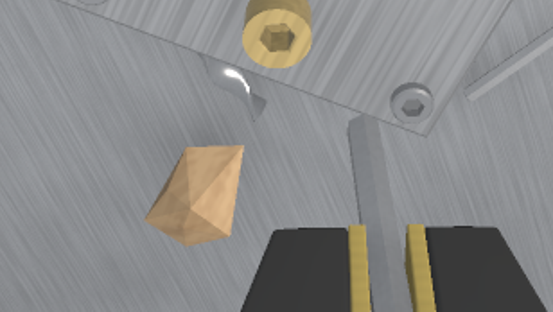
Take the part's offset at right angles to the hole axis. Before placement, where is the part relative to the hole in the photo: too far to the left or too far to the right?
It's too far to the right.

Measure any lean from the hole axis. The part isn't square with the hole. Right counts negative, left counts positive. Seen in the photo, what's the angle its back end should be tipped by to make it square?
3°

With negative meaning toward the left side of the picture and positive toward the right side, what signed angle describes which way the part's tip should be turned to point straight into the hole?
+3°

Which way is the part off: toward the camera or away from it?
Away from the camera, 5.3 mm.

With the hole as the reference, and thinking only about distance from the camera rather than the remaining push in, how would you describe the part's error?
Further from the camera than the target

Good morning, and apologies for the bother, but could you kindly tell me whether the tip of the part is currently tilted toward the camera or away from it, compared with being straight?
Toward

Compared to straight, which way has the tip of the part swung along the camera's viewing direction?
Toward the camera
